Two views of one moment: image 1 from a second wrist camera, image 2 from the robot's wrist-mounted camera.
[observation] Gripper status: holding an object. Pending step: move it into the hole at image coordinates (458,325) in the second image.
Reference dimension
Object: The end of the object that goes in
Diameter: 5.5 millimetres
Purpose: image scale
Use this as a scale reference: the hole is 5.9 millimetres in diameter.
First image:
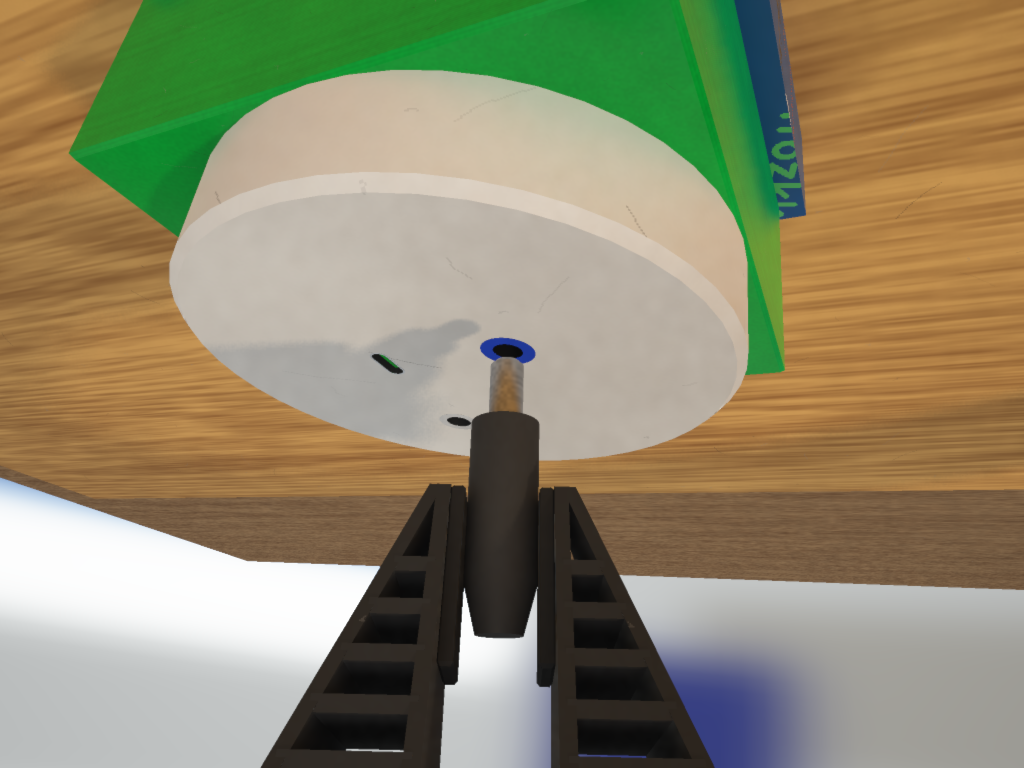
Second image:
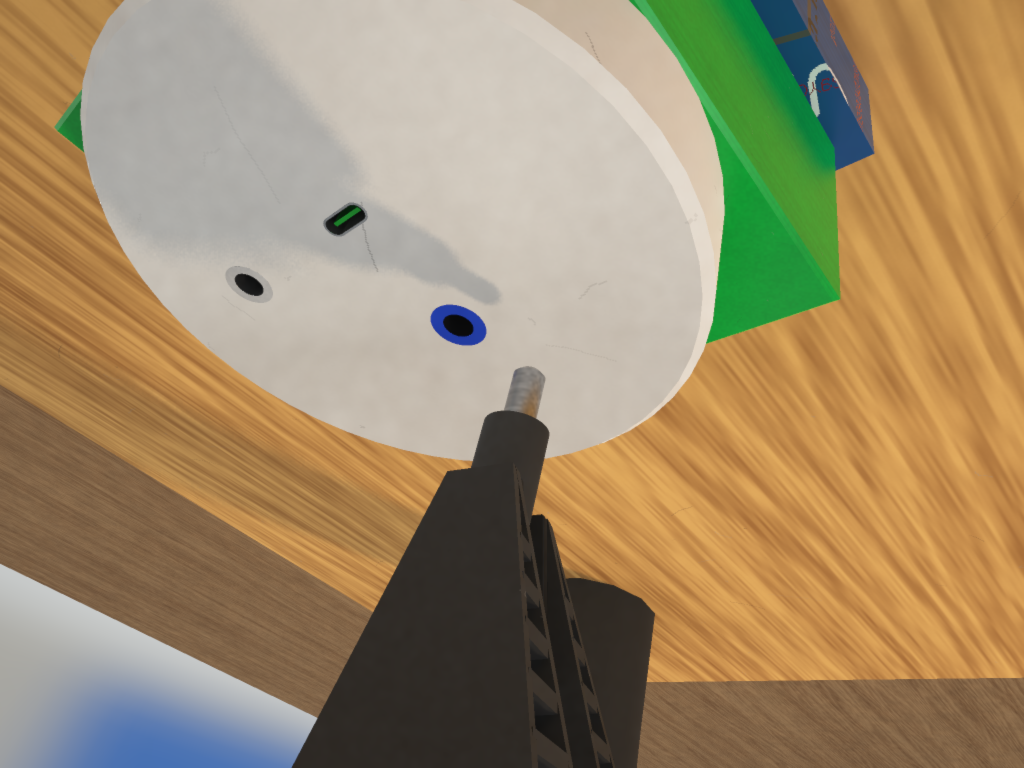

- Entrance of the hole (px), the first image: (507, 351)
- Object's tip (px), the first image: (507, 362)
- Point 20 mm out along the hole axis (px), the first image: (493, 449)
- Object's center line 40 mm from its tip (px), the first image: (499, 613)
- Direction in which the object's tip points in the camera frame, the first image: [0.02, -0.90, 0.43]
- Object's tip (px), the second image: (530, 372)
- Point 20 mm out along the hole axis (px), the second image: (424, 411)
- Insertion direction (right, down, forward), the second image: [0.24, -0.76, 0.61]
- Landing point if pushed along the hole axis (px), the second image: (543, 329)
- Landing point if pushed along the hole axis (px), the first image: (514, 308)

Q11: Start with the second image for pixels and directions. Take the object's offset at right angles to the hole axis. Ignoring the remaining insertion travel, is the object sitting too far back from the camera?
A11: No.

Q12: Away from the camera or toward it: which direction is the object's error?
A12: Toward the camera.

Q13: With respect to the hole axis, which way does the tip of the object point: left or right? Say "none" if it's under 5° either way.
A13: none

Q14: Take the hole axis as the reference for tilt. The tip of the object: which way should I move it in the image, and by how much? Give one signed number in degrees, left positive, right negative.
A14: -2.7°

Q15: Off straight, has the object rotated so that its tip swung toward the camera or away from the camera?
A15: Toward the camera

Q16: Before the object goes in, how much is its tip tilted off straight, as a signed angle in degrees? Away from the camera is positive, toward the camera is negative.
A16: -4.9°

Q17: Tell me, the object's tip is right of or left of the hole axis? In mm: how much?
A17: Right, 14.6 mm

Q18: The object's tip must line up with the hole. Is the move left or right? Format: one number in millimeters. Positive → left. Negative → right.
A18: 14.6
